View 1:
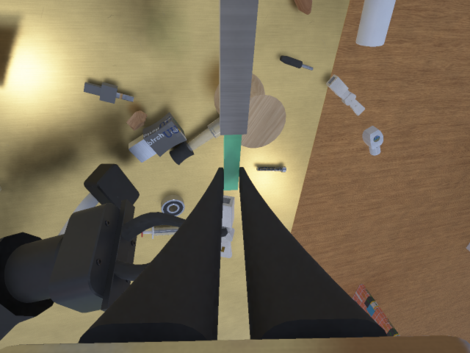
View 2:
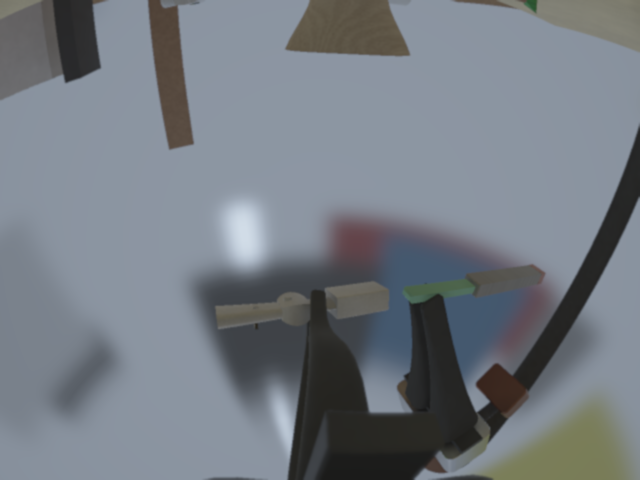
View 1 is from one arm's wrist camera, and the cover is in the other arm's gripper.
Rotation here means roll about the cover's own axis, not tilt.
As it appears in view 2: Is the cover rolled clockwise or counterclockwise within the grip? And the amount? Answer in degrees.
counterclockwise, 17°

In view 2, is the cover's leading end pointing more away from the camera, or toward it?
away

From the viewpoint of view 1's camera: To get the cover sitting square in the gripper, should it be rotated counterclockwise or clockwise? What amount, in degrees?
counterclockwise, 17°

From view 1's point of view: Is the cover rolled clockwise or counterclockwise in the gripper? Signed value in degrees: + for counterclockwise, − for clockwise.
-17
